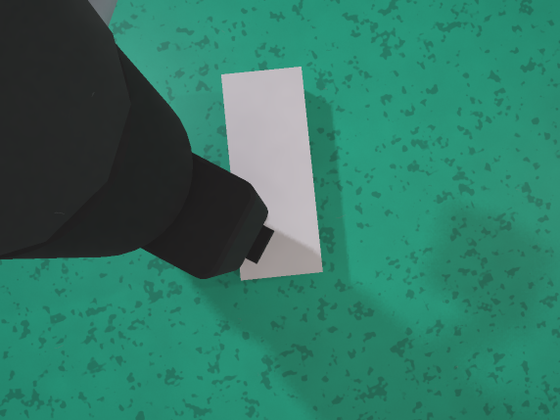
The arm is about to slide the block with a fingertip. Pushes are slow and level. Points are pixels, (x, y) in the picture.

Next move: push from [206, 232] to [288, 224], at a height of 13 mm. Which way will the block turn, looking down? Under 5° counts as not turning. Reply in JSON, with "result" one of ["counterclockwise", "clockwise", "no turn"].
{"result": "counterclockwise"}
